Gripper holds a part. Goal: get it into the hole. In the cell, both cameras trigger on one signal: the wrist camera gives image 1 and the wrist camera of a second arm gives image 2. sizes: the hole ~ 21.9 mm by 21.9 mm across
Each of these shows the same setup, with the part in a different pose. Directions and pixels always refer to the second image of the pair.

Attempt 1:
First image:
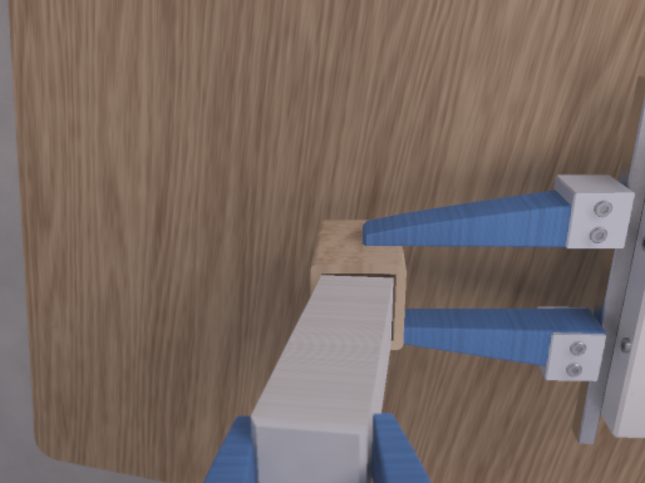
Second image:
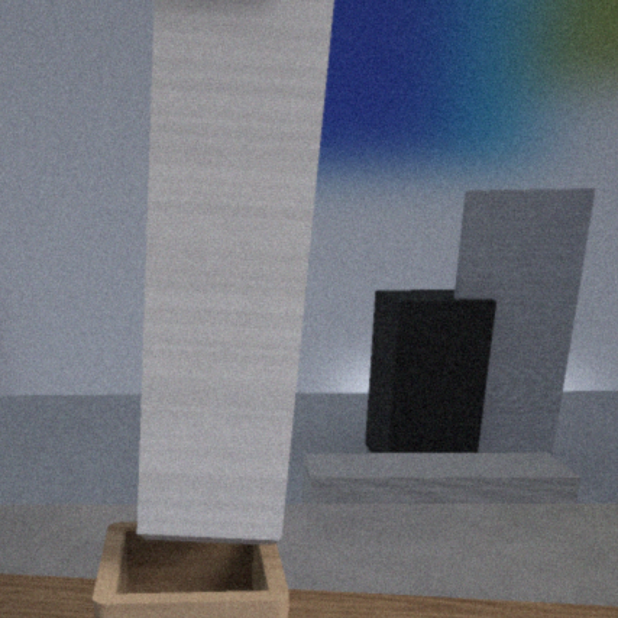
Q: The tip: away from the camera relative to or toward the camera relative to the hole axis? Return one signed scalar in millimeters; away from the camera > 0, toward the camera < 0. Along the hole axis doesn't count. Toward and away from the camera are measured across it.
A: +0.2
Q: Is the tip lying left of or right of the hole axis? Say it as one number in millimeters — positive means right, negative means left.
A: +2.6
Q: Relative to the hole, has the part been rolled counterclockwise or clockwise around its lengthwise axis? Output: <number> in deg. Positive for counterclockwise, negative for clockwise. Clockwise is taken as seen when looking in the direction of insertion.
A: 0.0
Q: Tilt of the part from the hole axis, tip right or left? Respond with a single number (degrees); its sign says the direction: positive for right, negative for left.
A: -4.1
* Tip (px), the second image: x=206, y=521
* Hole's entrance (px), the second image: x=190, y=557
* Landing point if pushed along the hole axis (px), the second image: x=207, y=556
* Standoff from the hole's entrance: 6.0 mm

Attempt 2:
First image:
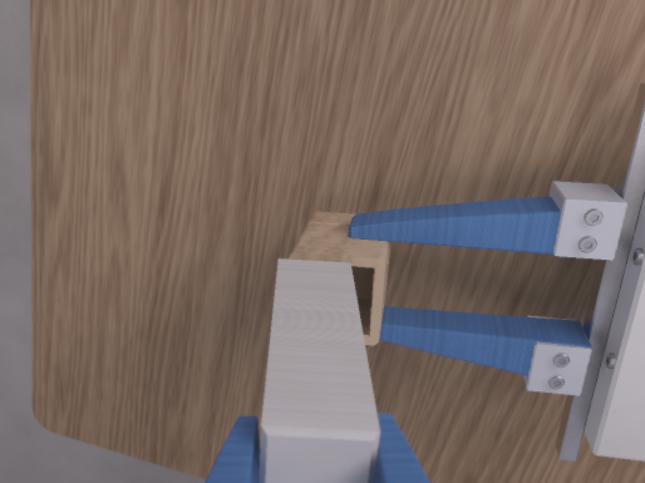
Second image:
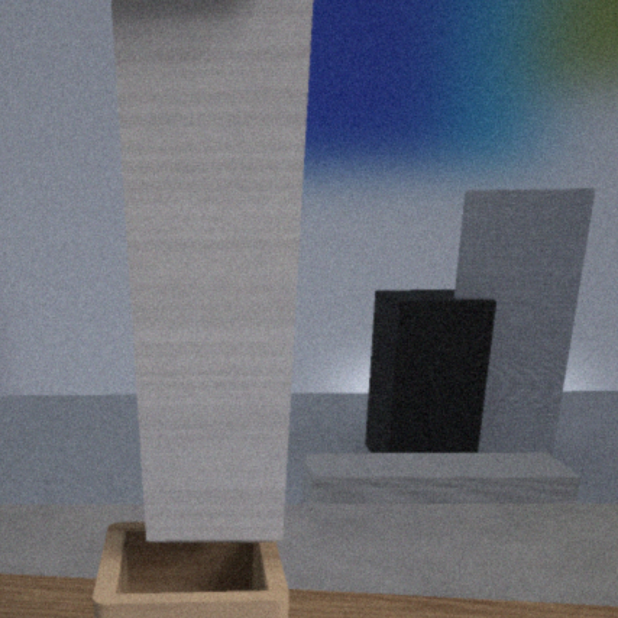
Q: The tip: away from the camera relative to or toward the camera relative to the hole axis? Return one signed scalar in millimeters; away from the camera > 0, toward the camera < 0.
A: +6.3
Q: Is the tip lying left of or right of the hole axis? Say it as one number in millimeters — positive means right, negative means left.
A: +4.0
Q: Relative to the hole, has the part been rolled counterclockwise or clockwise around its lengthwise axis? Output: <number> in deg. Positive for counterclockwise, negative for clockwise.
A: -2.2
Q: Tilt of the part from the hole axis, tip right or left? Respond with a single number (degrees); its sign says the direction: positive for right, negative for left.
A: +0.1
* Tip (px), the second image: x=214, y=510
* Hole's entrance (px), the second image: x=190, y=557
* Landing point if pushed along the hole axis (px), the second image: x=214, y=539
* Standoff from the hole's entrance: 5.2 mm
